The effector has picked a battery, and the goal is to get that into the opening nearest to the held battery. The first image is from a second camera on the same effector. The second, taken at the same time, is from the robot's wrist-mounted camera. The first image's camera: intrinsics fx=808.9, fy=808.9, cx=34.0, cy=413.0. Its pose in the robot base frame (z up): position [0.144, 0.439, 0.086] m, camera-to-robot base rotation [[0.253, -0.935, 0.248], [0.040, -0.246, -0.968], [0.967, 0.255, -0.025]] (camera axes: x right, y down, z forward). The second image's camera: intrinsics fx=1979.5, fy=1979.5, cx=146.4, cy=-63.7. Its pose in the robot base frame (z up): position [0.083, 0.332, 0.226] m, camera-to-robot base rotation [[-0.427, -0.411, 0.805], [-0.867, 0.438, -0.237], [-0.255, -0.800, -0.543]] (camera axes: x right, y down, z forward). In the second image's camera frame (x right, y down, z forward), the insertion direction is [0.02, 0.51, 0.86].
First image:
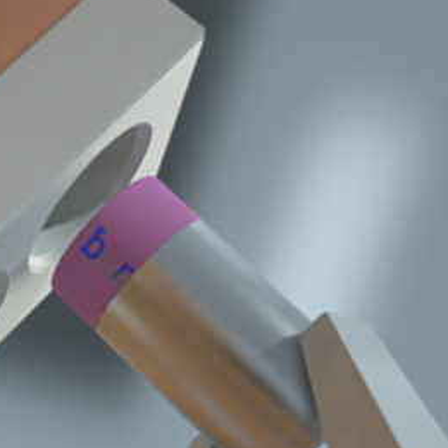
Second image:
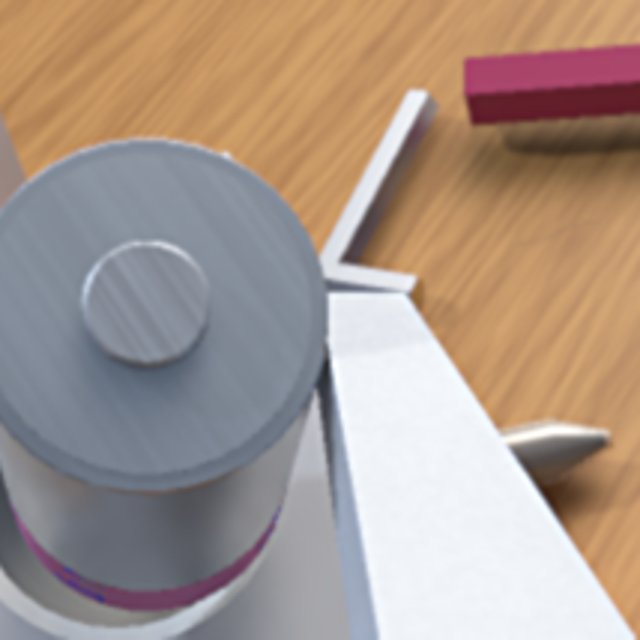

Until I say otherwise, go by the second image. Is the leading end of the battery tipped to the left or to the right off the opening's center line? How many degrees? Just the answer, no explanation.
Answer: 1° left
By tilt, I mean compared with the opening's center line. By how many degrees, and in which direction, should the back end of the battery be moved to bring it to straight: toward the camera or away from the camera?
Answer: 3°, away from the camera
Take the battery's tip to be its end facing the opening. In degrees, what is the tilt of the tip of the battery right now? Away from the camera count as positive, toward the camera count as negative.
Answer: +3°
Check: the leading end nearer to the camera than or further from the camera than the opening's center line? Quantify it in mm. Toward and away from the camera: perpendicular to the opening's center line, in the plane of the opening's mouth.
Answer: 1 mm nearer
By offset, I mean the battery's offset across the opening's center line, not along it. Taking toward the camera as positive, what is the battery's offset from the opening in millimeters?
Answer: 1 mm
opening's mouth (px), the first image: (90,201)
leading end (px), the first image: (102,233)
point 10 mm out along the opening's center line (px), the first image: (134,237)
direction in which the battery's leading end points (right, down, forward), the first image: [-0.69, -0.70, 0.16]
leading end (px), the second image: (146,467)
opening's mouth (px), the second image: (117,472)
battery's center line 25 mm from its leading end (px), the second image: (146,398)
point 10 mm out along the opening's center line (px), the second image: (113,442)
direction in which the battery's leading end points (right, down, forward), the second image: [0.00, 0.46, 0.89]
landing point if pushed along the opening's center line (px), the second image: (148,482)
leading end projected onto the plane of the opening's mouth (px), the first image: (81,215)
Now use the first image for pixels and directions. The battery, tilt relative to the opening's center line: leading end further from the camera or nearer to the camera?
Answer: further
